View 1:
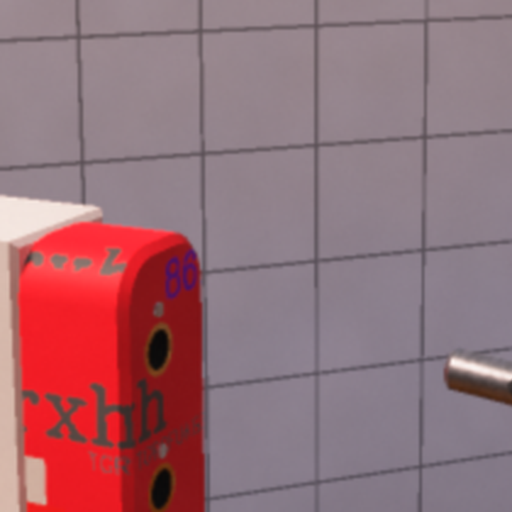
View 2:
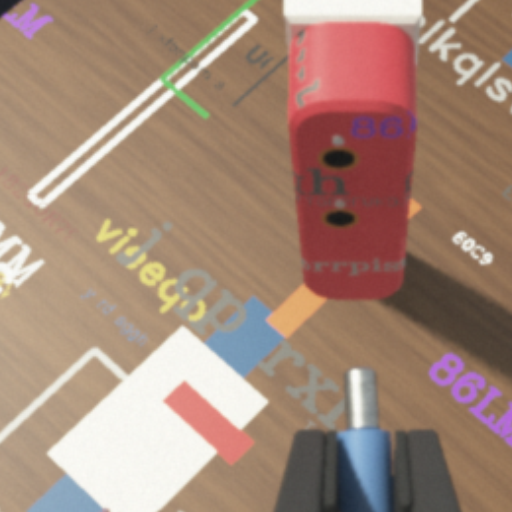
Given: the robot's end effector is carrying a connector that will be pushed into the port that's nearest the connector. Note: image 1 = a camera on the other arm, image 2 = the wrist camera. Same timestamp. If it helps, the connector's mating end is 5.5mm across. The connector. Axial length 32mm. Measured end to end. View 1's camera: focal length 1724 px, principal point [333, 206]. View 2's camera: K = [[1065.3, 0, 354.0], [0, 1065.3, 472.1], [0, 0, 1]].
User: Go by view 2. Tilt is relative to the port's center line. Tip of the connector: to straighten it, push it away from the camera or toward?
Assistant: Away
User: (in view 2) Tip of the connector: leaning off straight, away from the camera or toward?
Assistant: Toward
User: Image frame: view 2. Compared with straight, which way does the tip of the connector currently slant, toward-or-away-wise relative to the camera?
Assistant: Toward the camera
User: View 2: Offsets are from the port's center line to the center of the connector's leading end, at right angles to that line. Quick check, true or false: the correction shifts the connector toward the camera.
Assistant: False
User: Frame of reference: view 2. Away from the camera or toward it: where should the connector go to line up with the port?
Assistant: Away from it
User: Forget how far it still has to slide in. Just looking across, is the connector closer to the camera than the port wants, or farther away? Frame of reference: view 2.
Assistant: closer
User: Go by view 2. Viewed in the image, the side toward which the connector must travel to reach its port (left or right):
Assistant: Left
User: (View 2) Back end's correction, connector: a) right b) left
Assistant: b
